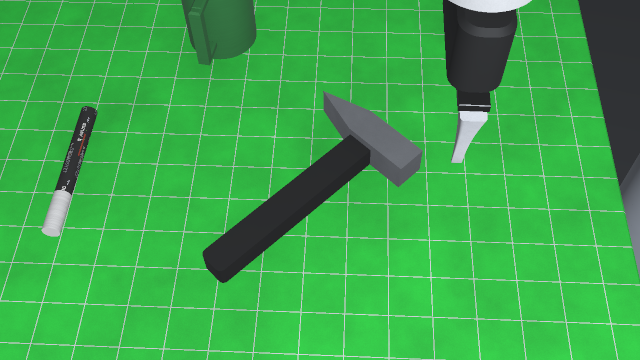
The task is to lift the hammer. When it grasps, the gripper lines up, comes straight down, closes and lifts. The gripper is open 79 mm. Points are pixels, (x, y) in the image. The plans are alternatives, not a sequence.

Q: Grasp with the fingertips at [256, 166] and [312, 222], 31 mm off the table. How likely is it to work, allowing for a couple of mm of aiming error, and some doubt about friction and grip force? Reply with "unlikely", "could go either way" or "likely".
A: unlikely

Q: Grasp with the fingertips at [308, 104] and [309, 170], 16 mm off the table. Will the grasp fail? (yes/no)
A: yes
